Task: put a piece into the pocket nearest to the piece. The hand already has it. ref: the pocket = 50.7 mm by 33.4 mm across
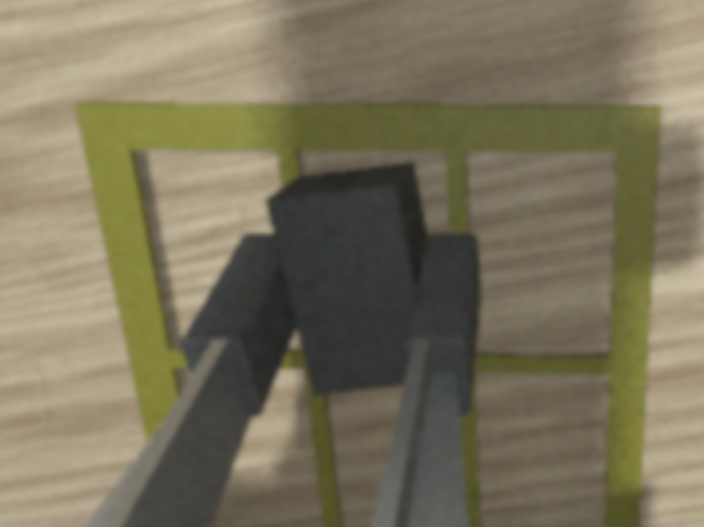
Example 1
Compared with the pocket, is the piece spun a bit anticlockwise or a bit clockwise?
anticlockwise
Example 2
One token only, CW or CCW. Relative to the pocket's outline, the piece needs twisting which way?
CW
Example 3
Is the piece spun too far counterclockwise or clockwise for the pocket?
Counterclockwise
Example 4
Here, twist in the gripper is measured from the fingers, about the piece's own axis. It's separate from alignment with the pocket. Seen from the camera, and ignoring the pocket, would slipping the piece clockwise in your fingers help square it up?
Yes
